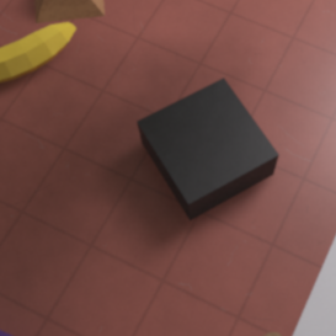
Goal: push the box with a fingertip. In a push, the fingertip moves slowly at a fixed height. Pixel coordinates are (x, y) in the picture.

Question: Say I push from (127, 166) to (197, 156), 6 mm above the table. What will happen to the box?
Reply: It slides along with almost no turn.
